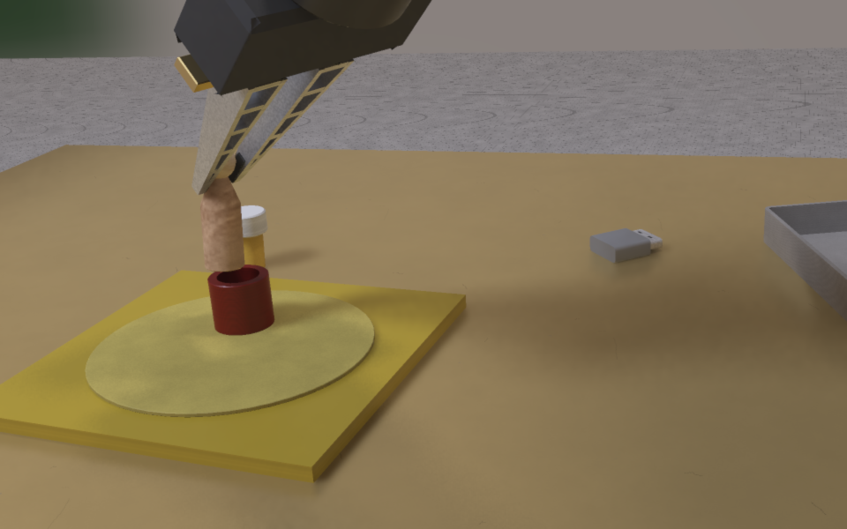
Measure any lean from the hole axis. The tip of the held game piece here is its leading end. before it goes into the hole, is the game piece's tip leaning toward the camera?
yes
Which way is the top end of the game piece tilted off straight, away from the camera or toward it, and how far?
Away from the camera, 3 degrees
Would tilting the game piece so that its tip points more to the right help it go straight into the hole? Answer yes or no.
yes
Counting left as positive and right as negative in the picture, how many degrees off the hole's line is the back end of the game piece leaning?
-4°
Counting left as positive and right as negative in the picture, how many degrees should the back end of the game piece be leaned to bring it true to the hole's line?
4°
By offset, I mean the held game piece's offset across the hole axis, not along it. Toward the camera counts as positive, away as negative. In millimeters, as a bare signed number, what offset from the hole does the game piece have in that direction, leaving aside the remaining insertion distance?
5.9
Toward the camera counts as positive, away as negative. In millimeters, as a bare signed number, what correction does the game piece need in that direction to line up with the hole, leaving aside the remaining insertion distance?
-5.9
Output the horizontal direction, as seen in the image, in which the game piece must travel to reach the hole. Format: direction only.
right
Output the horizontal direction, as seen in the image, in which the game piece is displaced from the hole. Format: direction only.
left
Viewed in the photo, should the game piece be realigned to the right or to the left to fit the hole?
Right
